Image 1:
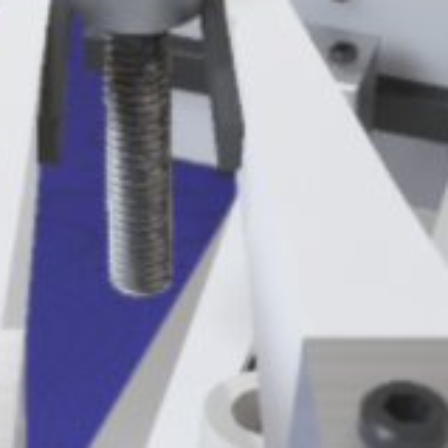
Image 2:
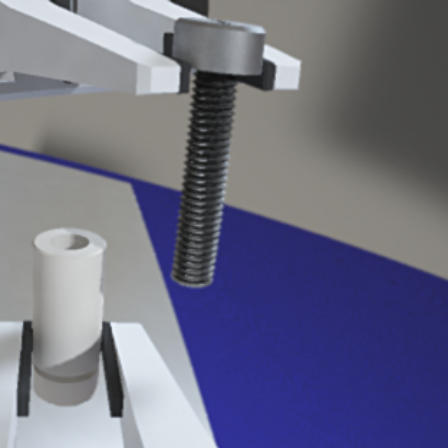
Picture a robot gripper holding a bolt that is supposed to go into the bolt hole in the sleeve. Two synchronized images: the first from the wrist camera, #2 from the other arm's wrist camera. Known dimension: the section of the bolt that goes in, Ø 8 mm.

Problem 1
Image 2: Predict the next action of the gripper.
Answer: Move the bolt 2.45 cm left and 1.46 cm to the far side. Then slide it straight in.

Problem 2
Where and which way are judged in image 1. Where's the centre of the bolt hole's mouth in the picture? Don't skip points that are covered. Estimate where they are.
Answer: [267, 411]

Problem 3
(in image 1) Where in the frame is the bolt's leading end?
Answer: [141, 278]

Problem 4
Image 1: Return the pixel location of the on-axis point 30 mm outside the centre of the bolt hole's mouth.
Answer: [289, 194]

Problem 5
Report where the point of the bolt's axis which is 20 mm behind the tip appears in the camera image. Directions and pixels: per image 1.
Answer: [139, 147]

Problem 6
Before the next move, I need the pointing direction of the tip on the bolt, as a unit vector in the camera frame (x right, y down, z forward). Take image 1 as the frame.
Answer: [0.01, 0.87, 0.49]

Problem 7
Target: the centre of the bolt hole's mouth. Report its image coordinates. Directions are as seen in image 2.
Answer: [69, 241]

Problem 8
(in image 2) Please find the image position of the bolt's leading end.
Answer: [191, 279]

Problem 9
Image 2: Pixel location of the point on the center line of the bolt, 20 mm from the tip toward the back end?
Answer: [204, 176]

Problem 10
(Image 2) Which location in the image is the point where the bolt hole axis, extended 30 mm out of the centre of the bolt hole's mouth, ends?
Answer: [72, 98]

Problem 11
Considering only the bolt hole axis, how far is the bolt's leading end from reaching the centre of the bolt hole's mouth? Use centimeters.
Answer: 0.07 cm

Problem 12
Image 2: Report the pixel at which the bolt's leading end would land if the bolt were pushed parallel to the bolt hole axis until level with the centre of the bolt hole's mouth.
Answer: [191, 282]

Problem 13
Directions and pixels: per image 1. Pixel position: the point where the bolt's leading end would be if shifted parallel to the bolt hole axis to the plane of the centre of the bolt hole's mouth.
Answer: [141, 282]

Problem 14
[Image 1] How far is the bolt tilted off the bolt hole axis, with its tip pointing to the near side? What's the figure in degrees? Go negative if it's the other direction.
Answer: -1
